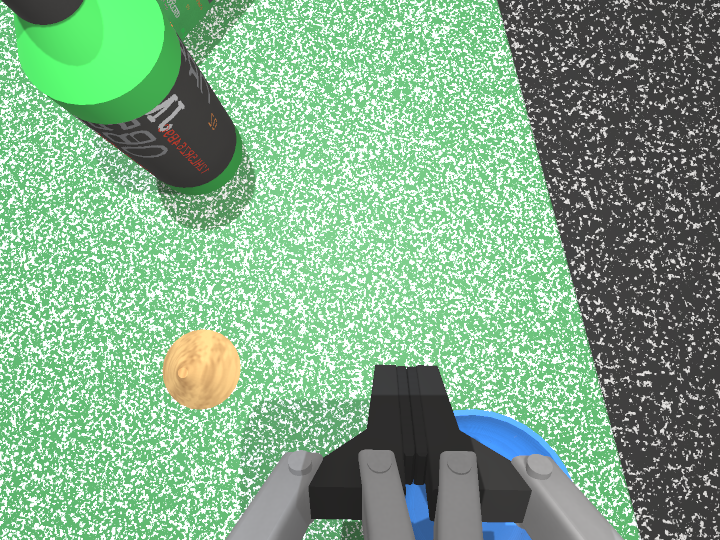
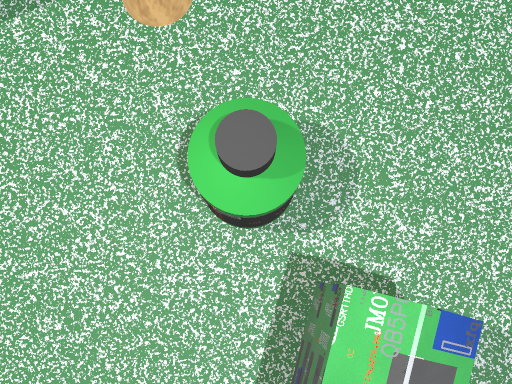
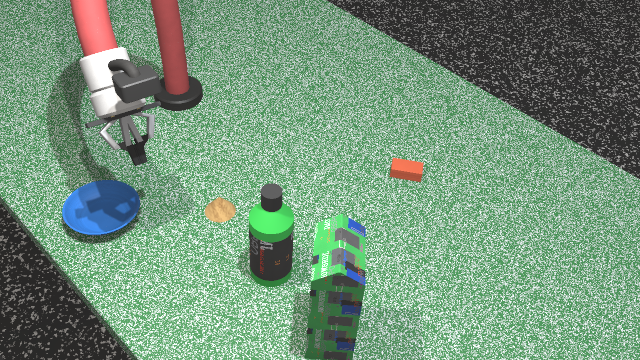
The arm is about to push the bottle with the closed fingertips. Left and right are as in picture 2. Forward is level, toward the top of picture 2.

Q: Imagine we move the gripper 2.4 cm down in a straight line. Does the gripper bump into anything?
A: No.
